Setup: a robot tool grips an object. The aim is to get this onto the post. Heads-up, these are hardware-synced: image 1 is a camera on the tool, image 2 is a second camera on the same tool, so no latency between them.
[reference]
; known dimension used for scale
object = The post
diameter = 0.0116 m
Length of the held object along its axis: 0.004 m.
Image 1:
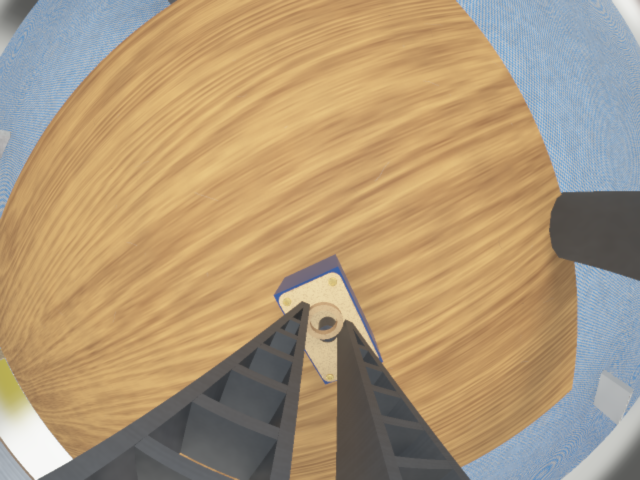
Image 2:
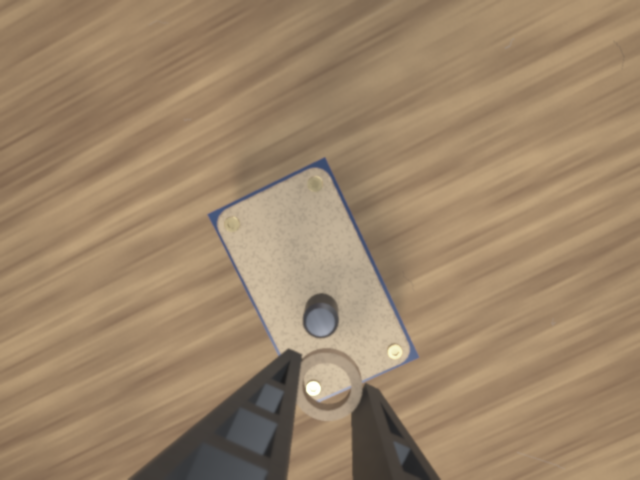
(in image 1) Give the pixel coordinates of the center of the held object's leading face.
(323, 319)
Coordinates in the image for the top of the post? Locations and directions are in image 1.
(327, 335)
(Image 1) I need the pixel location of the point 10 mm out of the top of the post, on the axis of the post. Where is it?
(327, 343)
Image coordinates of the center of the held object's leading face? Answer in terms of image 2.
(327, 380)
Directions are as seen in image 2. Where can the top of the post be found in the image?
(320, 322)
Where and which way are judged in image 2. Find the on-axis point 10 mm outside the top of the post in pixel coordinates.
(319, 332)
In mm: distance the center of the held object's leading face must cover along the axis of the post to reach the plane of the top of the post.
9.4 mm
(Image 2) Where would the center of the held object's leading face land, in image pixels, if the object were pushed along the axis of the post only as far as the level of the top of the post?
(328, 368)
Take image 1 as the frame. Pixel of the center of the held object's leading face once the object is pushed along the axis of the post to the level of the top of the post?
(323, 312)
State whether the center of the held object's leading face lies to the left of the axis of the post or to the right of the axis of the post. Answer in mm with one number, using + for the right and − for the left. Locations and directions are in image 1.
-2.5
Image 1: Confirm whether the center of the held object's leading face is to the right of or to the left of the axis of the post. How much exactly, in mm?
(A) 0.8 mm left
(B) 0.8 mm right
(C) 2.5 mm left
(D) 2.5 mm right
C
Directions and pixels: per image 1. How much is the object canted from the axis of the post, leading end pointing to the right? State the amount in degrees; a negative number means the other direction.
-3
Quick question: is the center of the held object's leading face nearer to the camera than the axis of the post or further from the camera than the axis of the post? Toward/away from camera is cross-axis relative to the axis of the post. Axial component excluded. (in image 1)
Nearer
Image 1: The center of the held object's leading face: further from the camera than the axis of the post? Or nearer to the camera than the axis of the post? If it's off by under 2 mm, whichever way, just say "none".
Nearer
